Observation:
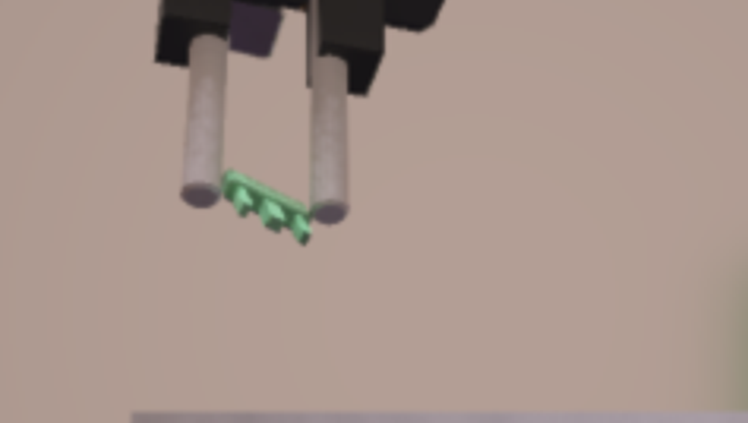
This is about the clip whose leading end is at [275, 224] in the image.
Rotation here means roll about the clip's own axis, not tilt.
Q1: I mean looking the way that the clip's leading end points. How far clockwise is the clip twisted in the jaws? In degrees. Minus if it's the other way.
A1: -18
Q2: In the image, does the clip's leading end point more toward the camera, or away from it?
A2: toward
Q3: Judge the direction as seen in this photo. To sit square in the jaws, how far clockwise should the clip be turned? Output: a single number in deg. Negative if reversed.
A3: -18
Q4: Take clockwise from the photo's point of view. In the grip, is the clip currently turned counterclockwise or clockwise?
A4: clockwise
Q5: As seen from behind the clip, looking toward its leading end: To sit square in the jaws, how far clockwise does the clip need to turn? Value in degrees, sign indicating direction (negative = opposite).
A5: 18
